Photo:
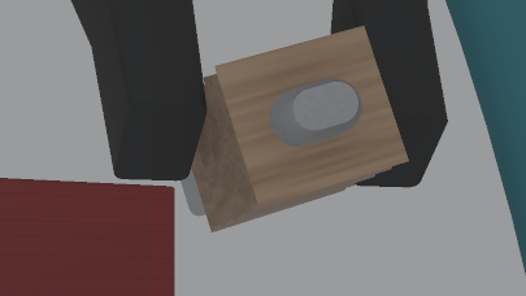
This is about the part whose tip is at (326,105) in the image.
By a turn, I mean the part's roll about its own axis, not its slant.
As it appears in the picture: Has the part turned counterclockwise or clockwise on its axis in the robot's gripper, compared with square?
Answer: Counterclockwise

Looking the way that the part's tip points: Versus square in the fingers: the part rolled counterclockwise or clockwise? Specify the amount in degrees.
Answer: Clockwise, 18°

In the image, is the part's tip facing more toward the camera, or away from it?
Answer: Toward

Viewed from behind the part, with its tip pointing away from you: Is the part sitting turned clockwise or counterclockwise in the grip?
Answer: Clockwise

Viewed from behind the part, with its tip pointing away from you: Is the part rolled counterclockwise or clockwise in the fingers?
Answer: Clockwise
